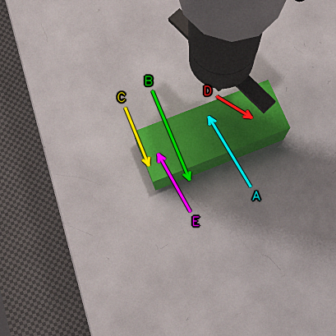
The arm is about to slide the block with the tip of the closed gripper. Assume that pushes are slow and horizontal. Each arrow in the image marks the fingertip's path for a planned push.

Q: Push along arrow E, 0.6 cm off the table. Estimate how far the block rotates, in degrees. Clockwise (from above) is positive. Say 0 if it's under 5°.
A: 28
